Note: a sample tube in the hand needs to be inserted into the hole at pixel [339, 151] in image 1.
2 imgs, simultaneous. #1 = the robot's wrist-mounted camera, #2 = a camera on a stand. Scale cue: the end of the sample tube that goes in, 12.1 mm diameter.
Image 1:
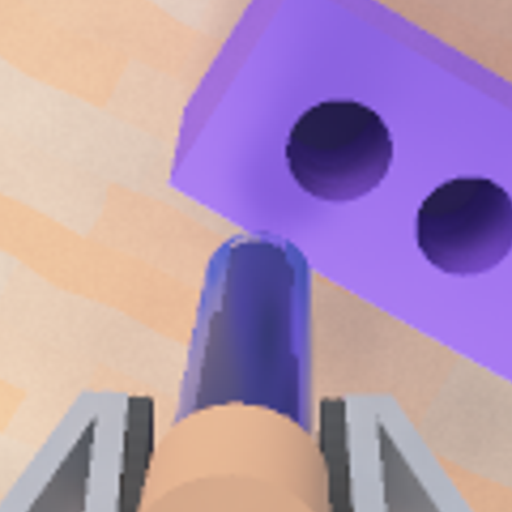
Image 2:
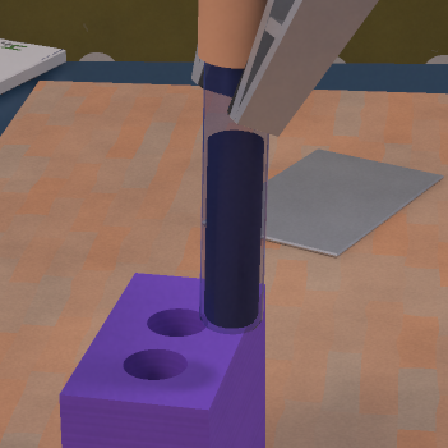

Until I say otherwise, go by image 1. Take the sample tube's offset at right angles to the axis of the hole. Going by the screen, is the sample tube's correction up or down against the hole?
The correction is up on the screen.
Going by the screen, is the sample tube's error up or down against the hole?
The error is down on the screen.
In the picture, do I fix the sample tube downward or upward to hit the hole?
Fix it upward in the picture.
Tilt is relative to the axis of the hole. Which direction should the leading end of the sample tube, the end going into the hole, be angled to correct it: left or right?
left
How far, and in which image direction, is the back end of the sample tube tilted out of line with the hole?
2° to the left
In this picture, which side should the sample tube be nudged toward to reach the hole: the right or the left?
It should be nudged toward the right.
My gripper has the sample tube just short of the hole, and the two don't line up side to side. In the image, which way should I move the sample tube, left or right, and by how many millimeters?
Right, 9.8 mm
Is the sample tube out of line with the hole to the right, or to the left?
left
